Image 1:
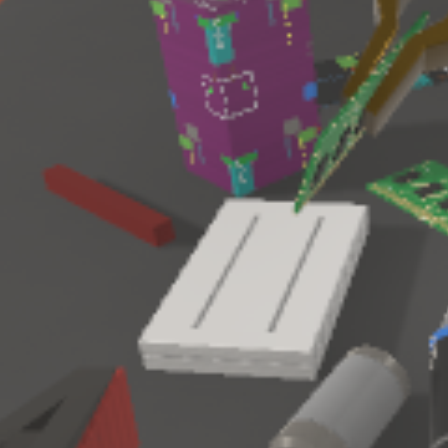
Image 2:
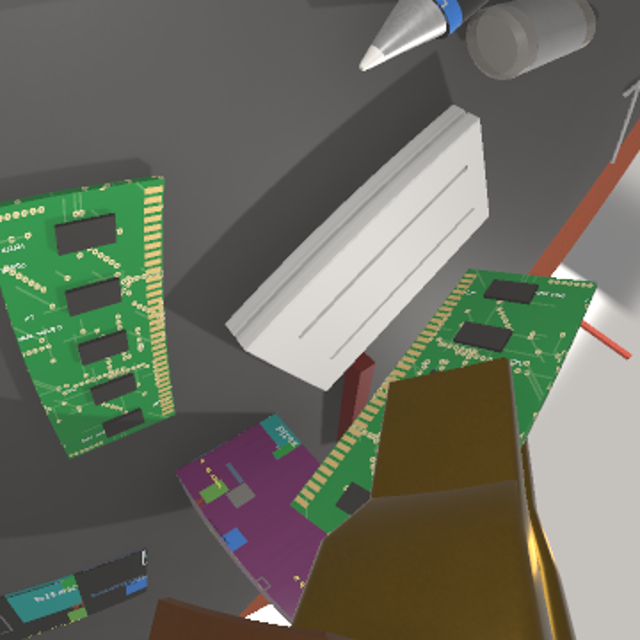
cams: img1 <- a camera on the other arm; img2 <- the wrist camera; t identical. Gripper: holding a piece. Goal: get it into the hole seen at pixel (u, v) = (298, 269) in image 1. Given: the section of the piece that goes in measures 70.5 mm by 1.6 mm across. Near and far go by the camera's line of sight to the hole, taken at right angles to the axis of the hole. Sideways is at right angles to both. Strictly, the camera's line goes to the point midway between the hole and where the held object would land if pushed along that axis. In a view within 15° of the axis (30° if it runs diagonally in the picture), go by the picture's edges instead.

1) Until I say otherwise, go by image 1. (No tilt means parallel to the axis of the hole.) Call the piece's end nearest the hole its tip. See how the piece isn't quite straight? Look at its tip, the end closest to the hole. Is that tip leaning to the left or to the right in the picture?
Left
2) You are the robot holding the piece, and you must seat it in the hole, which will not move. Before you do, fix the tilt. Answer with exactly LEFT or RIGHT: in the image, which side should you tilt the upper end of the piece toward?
LEFT
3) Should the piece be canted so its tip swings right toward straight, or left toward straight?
Right
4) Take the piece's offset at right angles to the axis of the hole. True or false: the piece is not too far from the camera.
False
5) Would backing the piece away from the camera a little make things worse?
Yes
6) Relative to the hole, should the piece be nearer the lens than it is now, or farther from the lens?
Nearer
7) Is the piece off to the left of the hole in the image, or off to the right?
It's off to the right.
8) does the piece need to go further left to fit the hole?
yes
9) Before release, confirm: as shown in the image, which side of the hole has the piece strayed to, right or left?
Right
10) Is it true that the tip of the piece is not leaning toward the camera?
Yes
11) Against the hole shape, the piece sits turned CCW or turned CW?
CW
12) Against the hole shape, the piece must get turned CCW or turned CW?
CCW
